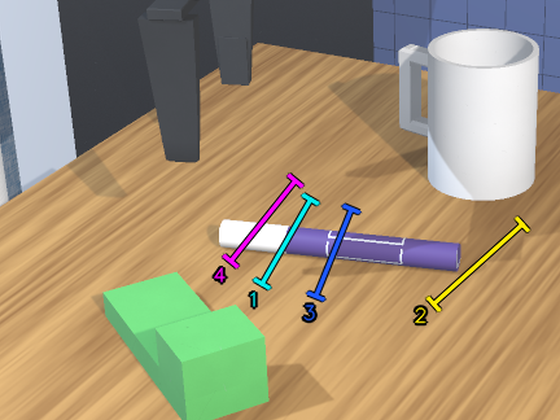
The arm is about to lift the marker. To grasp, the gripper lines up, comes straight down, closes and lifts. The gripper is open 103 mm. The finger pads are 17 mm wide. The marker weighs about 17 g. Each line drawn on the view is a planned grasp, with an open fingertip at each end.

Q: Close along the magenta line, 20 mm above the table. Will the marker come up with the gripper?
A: No
